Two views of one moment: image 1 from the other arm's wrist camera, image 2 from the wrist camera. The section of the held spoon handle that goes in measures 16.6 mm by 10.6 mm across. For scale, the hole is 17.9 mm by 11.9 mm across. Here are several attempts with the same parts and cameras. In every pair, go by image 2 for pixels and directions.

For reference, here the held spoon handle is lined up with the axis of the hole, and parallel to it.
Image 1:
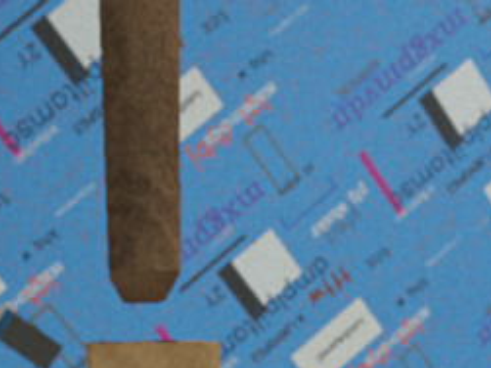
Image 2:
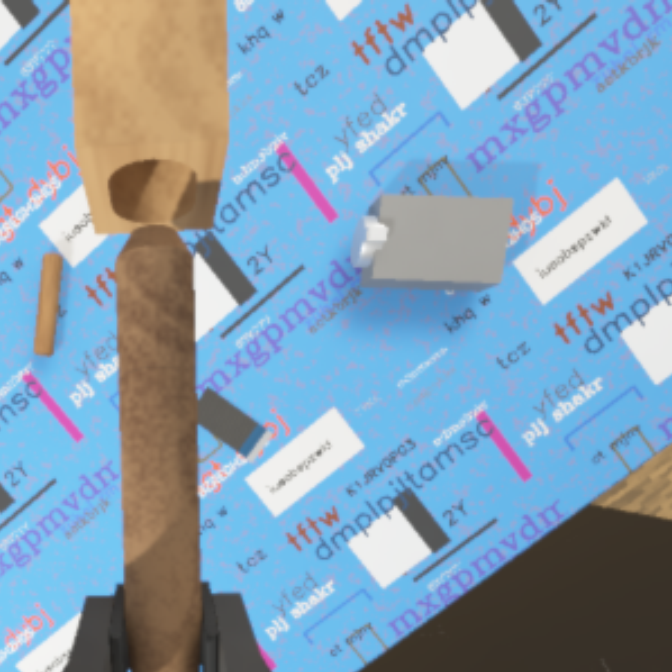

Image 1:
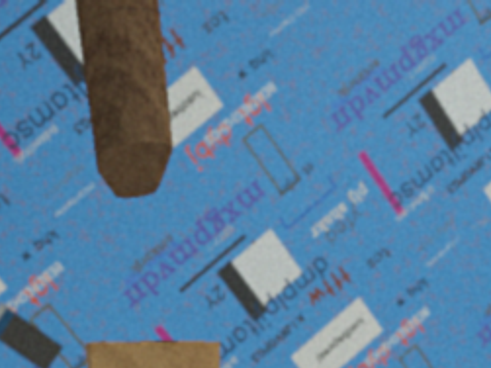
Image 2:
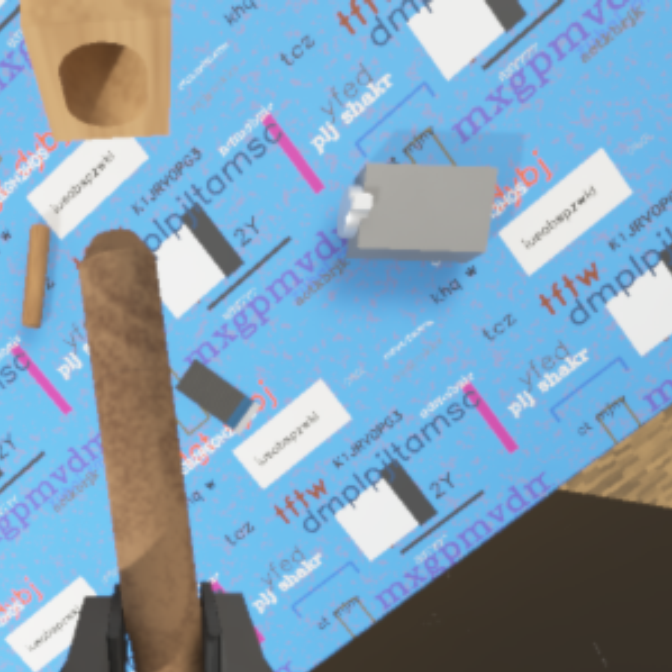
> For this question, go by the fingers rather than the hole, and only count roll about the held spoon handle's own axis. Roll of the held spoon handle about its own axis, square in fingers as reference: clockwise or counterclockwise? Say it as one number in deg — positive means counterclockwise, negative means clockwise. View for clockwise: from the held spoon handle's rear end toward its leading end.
0
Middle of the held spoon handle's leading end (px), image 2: (115, 244)

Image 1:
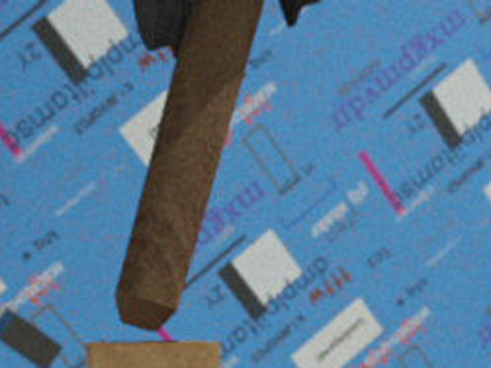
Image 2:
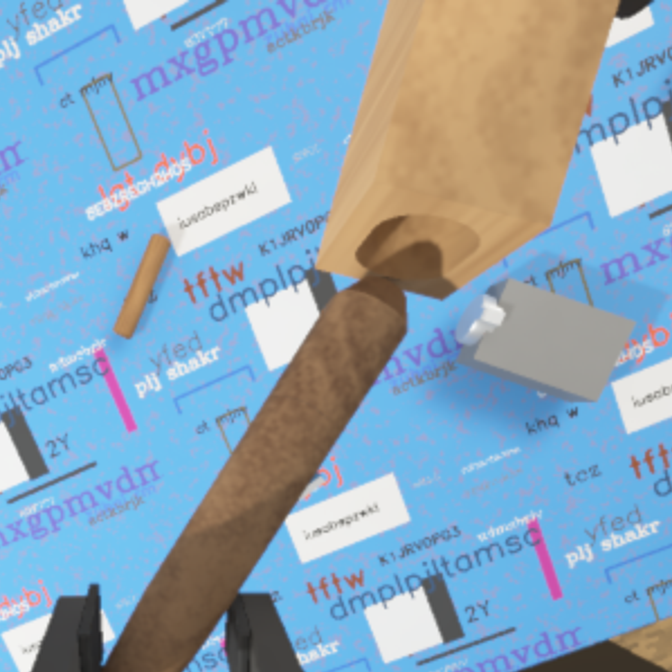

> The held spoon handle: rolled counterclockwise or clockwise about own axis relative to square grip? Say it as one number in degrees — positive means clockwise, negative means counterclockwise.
0
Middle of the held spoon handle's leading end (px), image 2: (379, 295)

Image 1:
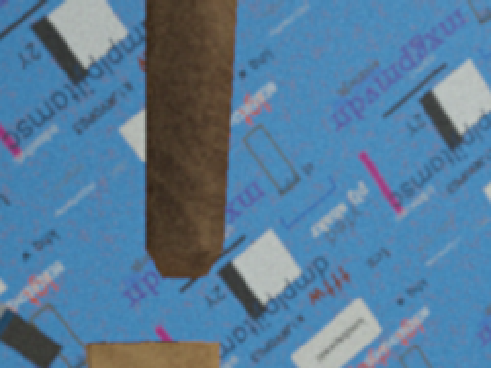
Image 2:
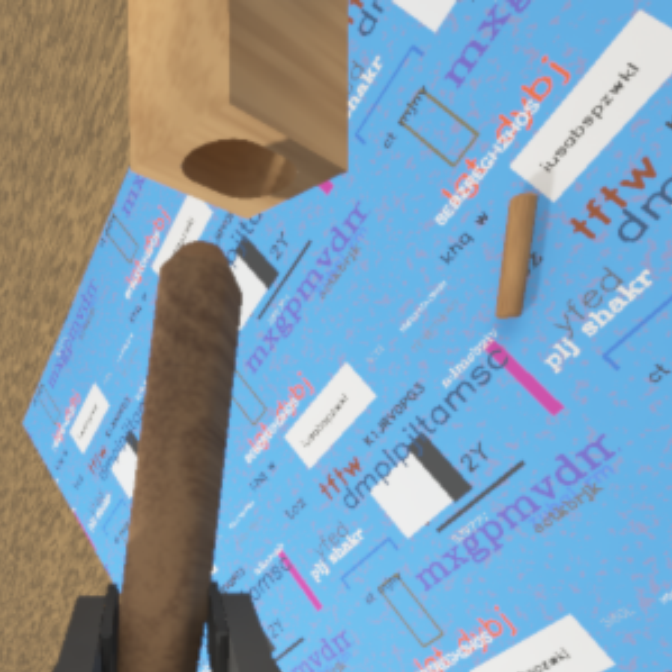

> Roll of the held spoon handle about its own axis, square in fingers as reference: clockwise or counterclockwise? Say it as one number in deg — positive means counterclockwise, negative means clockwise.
20
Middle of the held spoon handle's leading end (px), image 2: (205, 258)

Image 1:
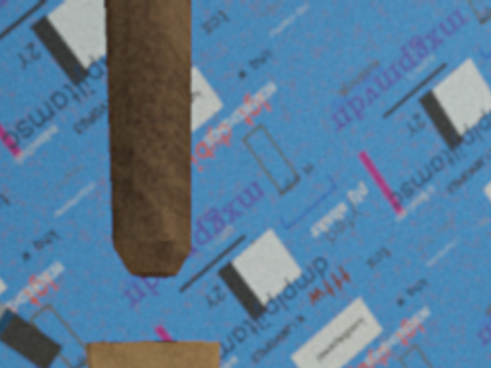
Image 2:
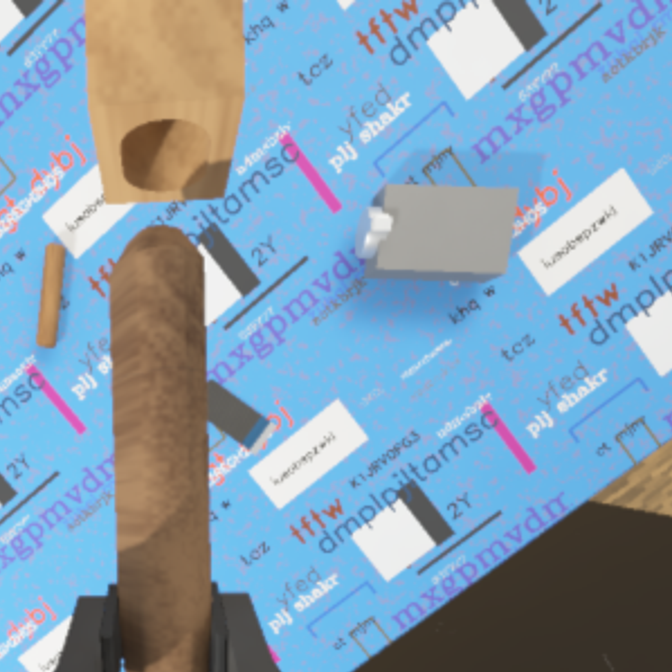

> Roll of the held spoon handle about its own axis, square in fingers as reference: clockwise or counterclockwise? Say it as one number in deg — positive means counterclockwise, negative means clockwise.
-27
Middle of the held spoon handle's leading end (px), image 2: (154, 240)
